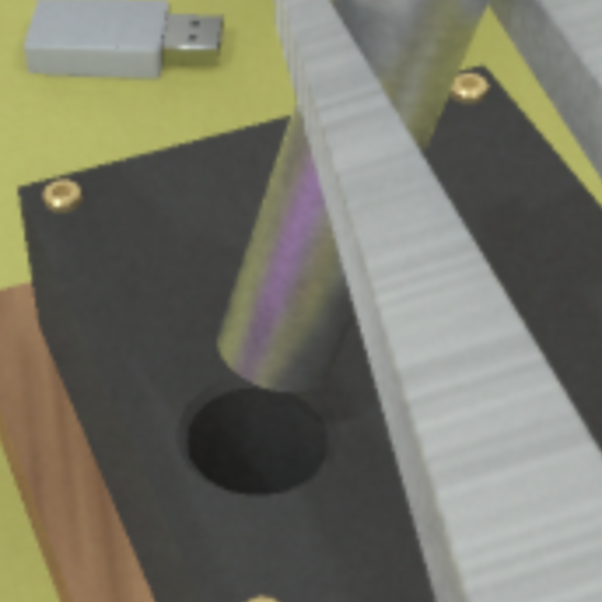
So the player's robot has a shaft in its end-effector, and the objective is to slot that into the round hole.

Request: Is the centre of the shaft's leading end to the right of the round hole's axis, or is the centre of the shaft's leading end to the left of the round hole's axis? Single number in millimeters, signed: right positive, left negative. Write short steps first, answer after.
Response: Tip at [274, 351], round hole at [257, 433]
Gap along the axis ≈ 11.6 mm
Pushed straight in, it lands at [272, 416]
Its miss has a component of 14.2 px right
Scale that way ≈ 7.95 px/mm
Offset = 14.2 / 7.95 = 1.8 mm
=> +1.8

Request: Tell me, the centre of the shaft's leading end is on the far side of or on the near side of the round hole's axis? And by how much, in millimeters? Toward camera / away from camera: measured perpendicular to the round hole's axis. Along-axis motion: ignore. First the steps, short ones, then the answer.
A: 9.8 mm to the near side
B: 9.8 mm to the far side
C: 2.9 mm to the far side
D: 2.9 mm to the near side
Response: Tip at [274, 351], round hole at [257, 433]
Gap along the axis ≈ 11.6 mm
Pushed straight in, it lands at [272, 416]
Its miss has a component of 17.5 px to the far side
Scale that way ≈ 5.97 px/mm
Offset = 17.5 / 5.97 = 2.9 mm
=> C

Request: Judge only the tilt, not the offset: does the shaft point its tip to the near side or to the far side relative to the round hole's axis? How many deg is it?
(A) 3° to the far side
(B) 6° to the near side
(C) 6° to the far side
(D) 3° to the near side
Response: B
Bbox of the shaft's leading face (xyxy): [217, 312, 331, 392]
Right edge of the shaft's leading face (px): [331, 364]
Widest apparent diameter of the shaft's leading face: 118 px
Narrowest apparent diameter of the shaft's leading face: 73 px
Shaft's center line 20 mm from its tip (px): [327, 213]
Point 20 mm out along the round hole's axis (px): [260, 317]
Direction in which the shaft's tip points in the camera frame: [-0.21, 0.63, 0.75]
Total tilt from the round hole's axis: 16°
